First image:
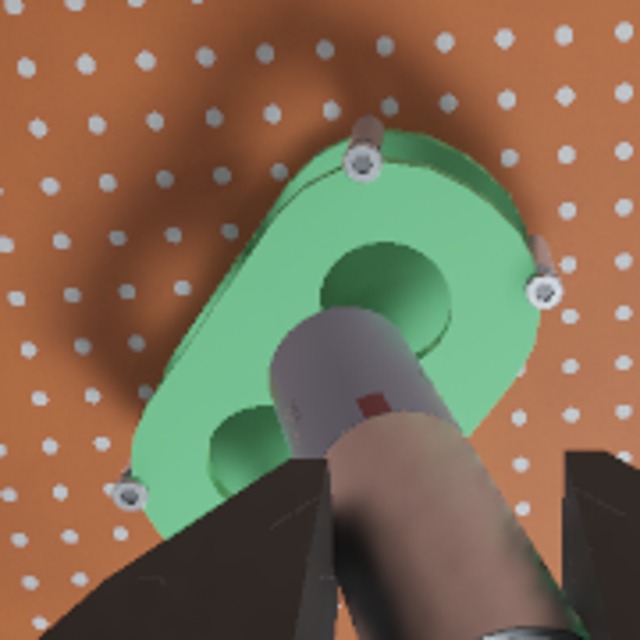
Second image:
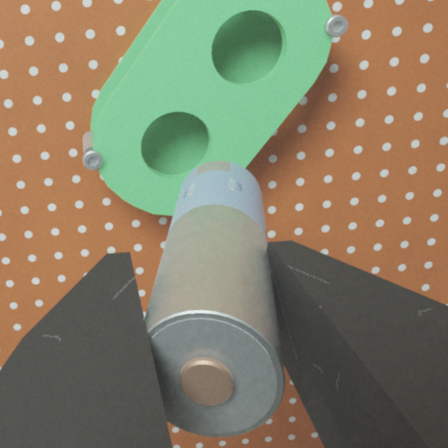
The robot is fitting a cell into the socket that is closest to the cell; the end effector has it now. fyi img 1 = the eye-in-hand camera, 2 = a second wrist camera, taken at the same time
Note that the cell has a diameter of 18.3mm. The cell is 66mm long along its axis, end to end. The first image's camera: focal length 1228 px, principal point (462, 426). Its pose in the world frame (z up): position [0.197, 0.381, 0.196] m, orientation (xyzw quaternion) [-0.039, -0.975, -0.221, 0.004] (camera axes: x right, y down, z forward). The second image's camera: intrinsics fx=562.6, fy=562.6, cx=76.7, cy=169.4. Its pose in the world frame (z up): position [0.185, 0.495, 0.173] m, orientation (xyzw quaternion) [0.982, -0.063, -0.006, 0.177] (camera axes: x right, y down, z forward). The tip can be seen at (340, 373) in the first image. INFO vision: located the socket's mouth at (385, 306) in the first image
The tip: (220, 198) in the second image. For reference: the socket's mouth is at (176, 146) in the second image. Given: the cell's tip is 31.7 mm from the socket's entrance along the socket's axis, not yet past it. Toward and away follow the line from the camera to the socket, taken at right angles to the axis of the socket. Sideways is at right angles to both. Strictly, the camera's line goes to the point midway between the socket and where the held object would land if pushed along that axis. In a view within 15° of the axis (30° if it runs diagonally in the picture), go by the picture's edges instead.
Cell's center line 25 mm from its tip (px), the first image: (389, 473)
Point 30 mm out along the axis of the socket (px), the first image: (378, 387)
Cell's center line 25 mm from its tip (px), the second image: (216, 243)
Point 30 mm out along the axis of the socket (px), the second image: (199, 186)
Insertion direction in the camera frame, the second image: [-0.01, -0.35, 0.94]
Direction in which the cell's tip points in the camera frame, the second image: [0.26, -0.29, 0.92]
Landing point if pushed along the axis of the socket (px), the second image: (192, 154)
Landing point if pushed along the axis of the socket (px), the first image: (354, 290)
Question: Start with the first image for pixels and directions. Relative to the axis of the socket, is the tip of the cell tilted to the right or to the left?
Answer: Left
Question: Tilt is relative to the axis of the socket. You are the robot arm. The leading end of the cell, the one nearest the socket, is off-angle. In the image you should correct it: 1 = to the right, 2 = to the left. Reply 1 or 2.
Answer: 1
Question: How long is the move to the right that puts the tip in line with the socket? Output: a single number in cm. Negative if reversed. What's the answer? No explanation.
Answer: +0.49
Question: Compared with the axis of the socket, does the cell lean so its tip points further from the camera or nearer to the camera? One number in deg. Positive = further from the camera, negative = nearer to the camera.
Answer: -1
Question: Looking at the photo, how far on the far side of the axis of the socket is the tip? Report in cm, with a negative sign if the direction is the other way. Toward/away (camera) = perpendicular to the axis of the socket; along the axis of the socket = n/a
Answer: -0.19
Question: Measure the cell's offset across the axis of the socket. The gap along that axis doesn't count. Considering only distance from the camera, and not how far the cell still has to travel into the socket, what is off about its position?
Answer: It is too close to the camera
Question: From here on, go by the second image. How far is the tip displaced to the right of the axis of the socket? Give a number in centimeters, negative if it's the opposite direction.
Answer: +0.27
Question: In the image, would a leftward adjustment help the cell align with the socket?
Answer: Yes
